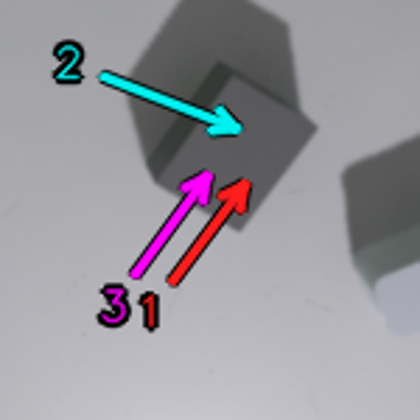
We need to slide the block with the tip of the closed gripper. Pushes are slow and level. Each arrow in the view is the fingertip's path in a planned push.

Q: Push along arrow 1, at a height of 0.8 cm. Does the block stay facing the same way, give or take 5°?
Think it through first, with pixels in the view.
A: The push goes from (172, 281) to (244, 184).
In the view, it goes mostly up.
The center of mass is at (229, 146).
The push's line passes right of the center of mass.
Pushing up, right of the center of mass, turns it counterclockwise.
Answer: No
